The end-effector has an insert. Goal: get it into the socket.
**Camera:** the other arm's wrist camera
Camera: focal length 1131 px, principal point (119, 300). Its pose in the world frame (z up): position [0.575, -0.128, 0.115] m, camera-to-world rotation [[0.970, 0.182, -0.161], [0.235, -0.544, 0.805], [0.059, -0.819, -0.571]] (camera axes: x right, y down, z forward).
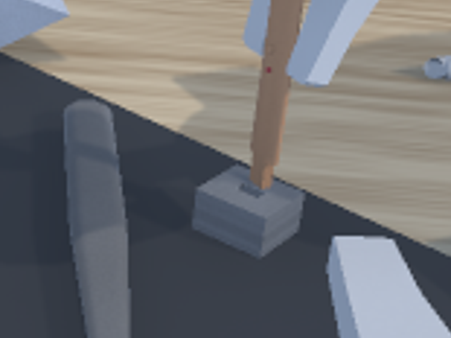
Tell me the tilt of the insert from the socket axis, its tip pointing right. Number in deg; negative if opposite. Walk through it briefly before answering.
Tip at (259, 183)
30 mm back along its center line: (281, 36)
If it were straight, that would be at (281, 36)
The difference has a component of 0.0 px right
At about 5.59 px/mm, that's 0.0 / 5.59 = 0.0 mm
Its rear end leans asin(0.0 / 30) = 0° that way
Final answer: 0
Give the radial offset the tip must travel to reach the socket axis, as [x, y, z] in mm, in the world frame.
[-1.4, -2.8, 0.0]
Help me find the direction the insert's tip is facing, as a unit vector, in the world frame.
[0.00, 0.00, -1.00]
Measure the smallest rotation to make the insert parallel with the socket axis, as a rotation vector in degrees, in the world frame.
[0, 0, 0]
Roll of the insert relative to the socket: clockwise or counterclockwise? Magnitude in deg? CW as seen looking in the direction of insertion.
Unclear from this view: probably between 53° clockwise and 8° counterclockwise. I'd look again from closer, or from another side.
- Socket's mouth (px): (250, 190)
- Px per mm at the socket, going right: 5.2
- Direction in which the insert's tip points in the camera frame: [-0.06, 0.82, 0.57]
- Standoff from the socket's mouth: 0.3 mm
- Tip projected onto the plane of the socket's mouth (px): (259, 184)
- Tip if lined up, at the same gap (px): (250, 189)
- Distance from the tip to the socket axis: 3.1 mm
